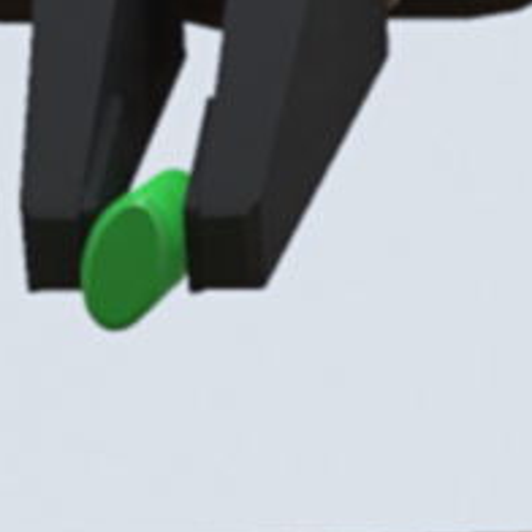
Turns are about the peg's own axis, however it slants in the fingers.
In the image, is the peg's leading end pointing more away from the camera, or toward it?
Toward

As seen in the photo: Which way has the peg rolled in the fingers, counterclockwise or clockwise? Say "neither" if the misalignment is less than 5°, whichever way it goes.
Clockwise

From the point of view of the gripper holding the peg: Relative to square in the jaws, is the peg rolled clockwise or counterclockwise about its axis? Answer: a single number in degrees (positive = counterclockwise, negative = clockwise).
+16
